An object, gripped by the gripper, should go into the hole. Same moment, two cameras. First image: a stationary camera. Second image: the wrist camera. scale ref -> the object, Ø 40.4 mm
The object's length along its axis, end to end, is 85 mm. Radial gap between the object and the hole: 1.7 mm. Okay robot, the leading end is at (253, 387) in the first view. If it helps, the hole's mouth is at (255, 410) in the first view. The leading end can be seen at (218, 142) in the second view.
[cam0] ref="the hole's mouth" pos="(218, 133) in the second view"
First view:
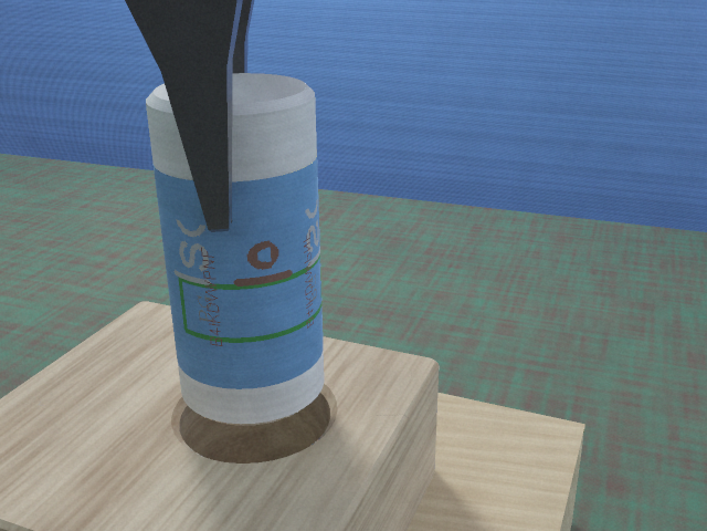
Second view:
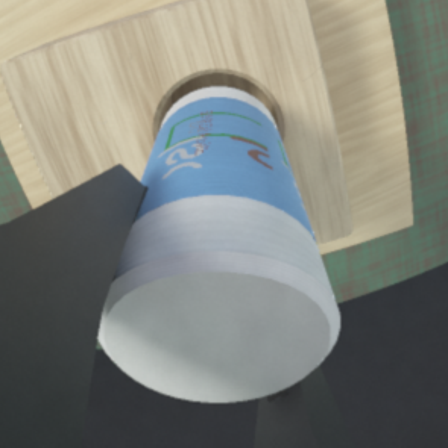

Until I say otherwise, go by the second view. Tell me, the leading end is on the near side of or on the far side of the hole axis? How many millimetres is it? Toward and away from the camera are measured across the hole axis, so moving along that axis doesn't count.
0 mm
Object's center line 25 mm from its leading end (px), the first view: (247, 309)
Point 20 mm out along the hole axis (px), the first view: (250, 350)
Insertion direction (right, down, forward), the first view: [0.01, 0.91, 0.41]
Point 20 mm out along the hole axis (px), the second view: (218, 157)
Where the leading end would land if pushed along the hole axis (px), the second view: (218, 133)
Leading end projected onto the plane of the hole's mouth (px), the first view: (255, 410)
